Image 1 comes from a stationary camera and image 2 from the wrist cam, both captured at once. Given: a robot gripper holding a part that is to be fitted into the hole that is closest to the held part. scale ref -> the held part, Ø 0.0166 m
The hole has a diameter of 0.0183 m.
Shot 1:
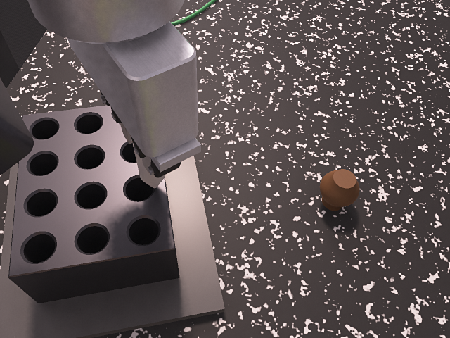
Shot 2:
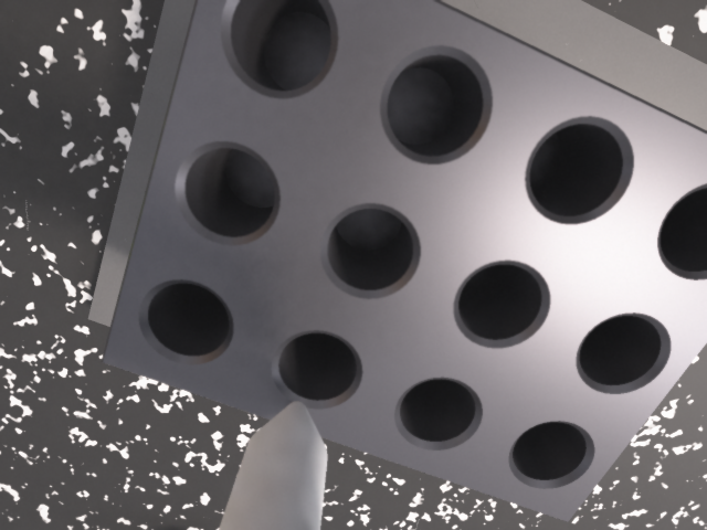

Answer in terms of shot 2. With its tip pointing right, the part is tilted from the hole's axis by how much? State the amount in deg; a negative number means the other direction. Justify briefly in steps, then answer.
Tip at (297, 408)
30 mm back along its center line: (272, 520)
If it were straight, that would be at (273, 519)
The difference has a component of 0.5 px left
At about 5.83 px/mm, that's 0.5 / 5.83 = 0.1 mm
Its rear end leans asin(0.1 / 30) = 0° that way
So: 0
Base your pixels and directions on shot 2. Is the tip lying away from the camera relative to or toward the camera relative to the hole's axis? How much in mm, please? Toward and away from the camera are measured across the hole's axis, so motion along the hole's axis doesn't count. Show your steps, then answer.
Shot 2: tip at (297, 408), hole at (317, 371)
Shot 1: tip at (154, 185), hole at (139, 188)
Let g be the gap along the axis, d the offset away from shot 2's camera, and s the offset to the right in shot 2
s ≈ -2.9 mm
In shot 2 it looks 9.2 mm out along the axis: 0.55 g + 0.84 d + 0.02 s = 9.2
In shot 1 it looks 10.2 mm across the axis (right is positive): 1.0 d - 0.08 s = 10.2
Solving: g = 1.6 mm, d = 10.0 mm
So: 10.0 mm away
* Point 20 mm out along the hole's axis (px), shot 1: (134, 171)
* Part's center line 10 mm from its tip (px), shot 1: (153, 177)
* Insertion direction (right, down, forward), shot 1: [-0.04, 0.55, 0.83]
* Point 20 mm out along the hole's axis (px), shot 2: (307, 429)
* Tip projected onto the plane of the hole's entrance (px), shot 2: (298, 404)
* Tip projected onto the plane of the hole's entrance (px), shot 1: (155, 186)
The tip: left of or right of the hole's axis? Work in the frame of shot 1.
Right
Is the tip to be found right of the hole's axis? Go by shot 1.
Yes
